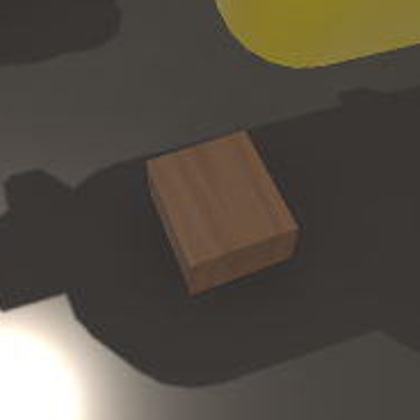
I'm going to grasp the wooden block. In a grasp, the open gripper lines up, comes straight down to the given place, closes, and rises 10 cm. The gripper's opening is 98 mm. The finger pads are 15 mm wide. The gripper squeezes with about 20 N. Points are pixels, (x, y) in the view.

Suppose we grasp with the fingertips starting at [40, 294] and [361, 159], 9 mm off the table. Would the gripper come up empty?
No.
